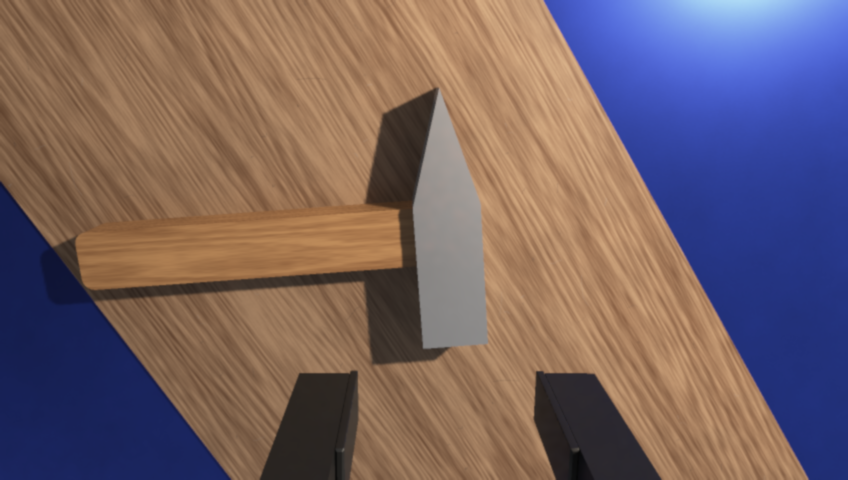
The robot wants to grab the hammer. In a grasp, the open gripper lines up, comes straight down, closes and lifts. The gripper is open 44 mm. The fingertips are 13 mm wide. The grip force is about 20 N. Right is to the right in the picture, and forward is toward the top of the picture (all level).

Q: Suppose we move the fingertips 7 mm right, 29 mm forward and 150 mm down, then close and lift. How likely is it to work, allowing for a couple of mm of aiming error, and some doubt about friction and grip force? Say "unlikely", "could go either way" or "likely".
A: could go either way

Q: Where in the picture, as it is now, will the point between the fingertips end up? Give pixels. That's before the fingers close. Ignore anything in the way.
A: [444, 188]

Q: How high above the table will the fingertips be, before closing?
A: 25 mm

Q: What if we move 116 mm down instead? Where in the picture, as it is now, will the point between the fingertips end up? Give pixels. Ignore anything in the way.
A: [431, 271]
